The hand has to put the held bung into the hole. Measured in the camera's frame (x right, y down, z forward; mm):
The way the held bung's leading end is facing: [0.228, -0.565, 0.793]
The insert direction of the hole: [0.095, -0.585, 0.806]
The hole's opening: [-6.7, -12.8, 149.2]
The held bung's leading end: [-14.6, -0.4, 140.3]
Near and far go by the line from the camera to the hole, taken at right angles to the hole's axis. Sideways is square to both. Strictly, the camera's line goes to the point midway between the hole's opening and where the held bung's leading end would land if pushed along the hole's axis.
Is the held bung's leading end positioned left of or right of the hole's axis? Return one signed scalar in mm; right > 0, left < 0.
-5.0
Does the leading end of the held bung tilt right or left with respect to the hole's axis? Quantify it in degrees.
right, 8 degrees
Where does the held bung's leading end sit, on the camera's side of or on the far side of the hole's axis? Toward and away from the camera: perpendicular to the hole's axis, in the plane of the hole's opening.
far side
